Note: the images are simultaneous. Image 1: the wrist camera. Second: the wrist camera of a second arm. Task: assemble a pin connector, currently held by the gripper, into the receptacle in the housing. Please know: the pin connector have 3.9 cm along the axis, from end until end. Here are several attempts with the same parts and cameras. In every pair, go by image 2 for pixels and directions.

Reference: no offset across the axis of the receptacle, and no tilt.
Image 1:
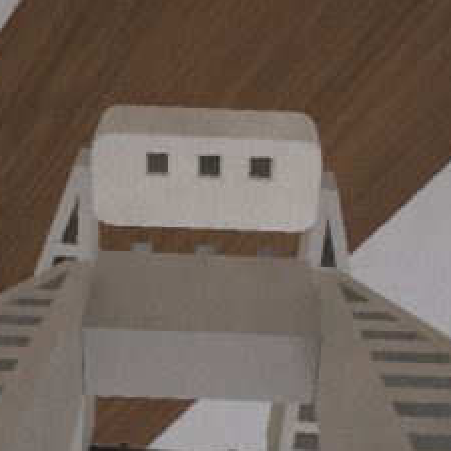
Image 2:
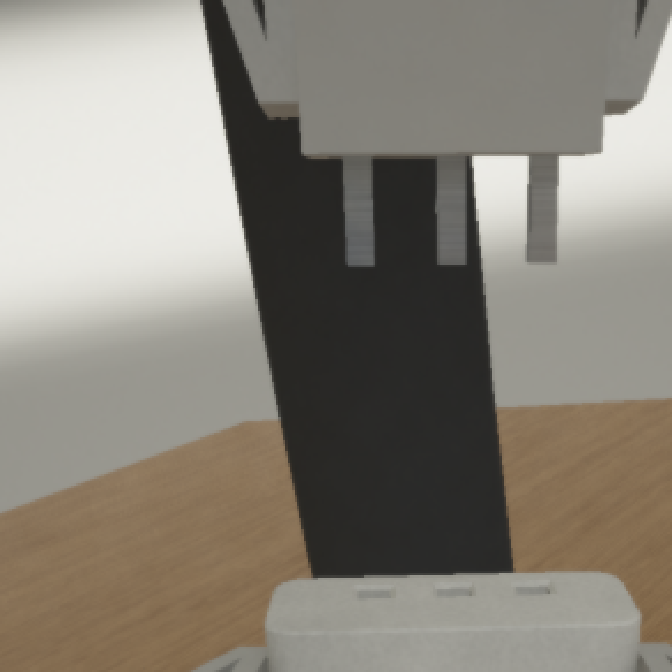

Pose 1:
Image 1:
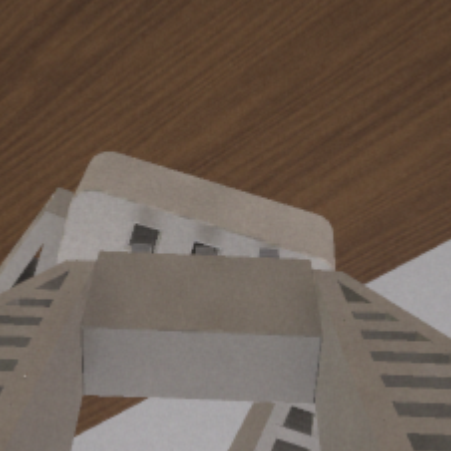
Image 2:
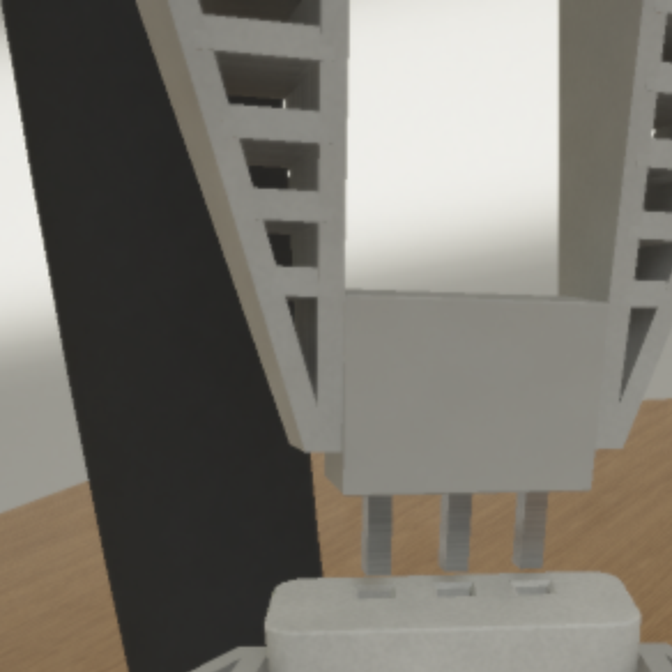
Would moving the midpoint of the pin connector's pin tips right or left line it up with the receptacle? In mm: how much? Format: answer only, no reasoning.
Right, 0.1 mm
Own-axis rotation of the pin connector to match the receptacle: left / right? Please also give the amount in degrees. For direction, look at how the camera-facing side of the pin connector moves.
Left, 14°
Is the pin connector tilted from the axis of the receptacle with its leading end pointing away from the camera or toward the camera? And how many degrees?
Toward, 2°
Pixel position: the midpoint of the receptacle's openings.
x=453, y=589
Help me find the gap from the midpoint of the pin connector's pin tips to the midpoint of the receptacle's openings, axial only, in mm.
2.6 mm

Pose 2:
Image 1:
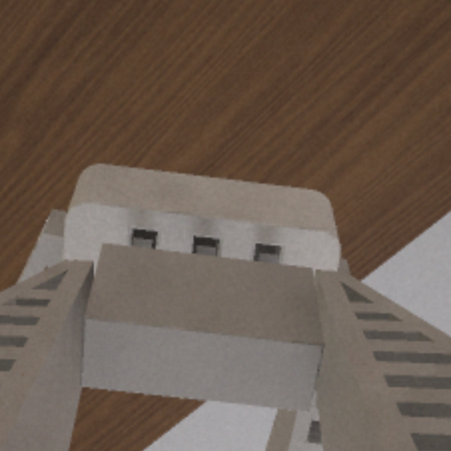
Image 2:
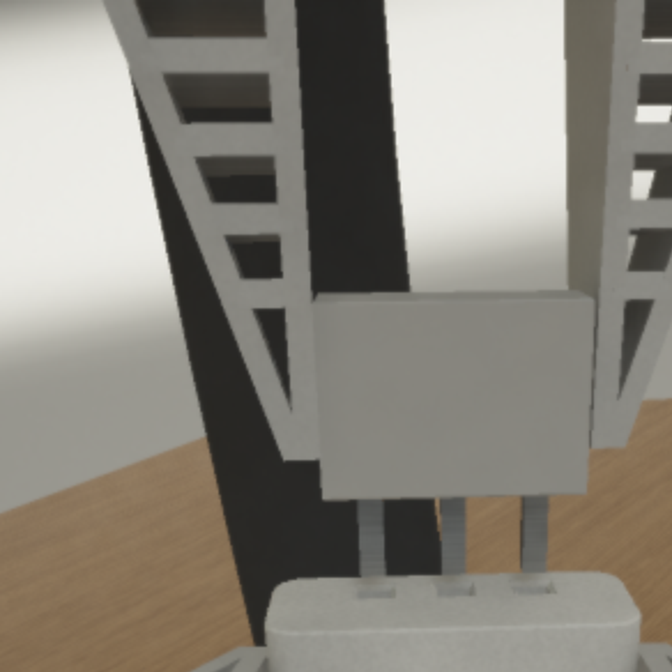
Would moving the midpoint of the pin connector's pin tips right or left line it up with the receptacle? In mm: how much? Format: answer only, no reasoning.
0.0 mm
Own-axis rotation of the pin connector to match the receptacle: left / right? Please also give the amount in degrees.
0°
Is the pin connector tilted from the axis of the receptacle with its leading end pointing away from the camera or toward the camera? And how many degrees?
0°
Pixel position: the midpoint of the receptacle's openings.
x=453, y=589
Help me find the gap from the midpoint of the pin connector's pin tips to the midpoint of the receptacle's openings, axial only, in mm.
2.8 mm

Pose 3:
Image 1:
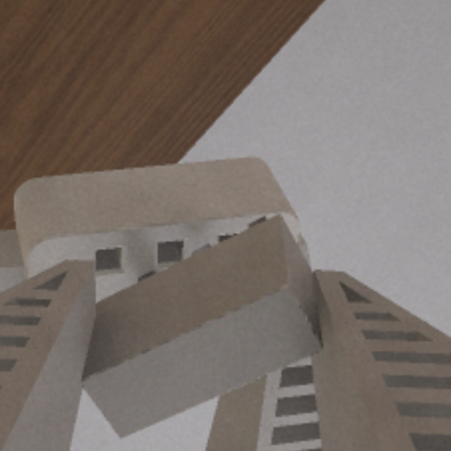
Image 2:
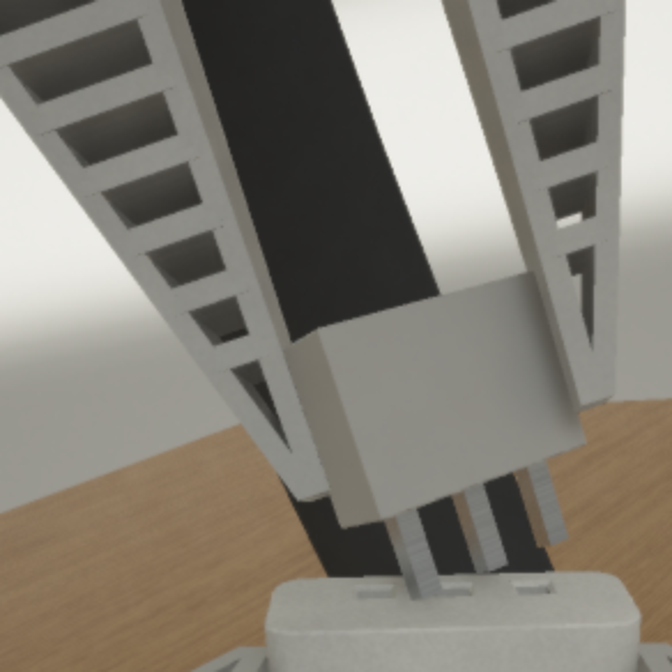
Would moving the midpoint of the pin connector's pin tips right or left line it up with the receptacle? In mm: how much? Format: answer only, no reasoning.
Left, 5.8 mm
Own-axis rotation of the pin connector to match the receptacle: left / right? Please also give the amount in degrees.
Left, 31°
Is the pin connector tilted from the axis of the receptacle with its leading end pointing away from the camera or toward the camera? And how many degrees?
Toward, 11°
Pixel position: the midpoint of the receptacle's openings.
x=453, y=589
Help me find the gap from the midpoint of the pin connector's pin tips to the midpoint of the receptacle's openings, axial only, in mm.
2.8 mm

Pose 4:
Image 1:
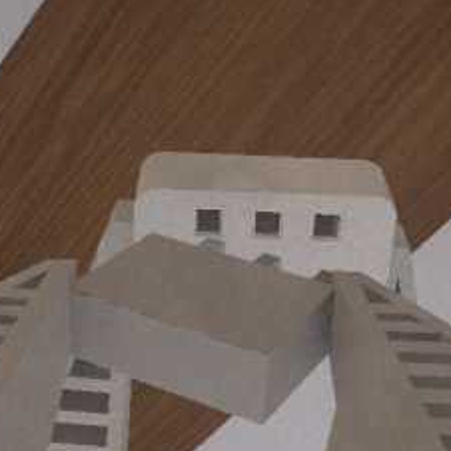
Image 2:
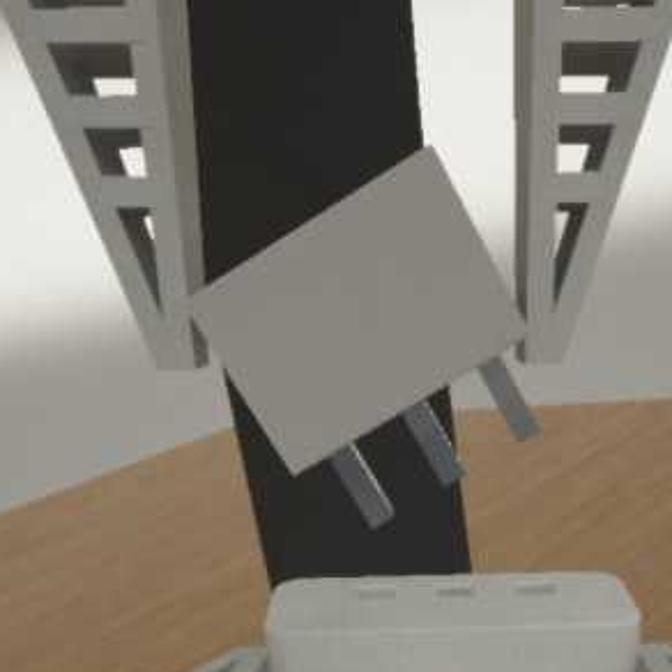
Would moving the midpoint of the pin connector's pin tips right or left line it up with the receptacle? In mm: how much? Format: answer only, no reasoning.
Left, 0.3 mm
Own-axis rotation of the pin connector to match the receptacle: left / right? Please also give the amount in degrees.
0°
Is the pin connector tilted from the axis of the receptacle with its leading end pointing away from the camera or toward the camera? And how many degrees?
Away, 1°
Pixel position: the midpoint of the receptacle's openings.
x=453, y=589
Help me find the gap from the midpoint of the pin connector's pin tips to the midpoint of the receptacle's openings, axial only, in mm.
17.0 mm

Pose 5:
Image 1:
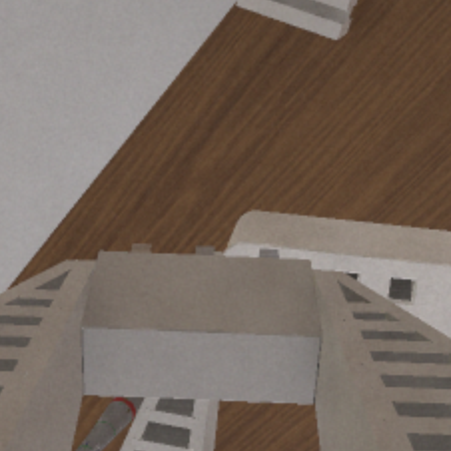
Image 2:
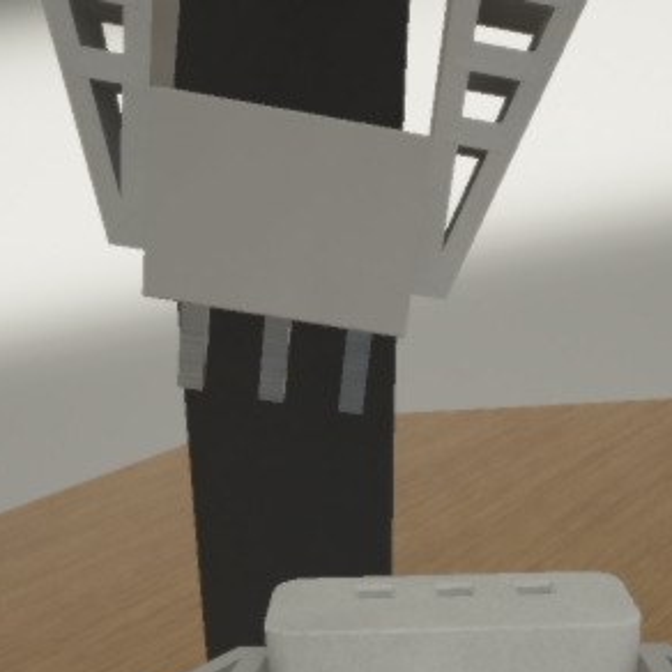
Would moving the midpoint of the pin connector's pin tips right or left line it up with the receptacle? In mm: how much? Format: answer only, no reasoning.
Right, 26.2 mm
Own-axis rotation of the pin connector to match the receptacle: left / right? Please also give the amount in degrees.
0°
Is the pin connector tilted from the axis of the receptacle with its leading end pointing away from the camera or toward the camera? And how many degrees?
Away, 3°
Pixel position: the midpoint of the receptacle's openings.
x=453, y=589
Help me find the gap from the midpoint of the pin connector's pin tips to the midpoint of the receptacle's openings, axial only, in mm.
26.1 mm
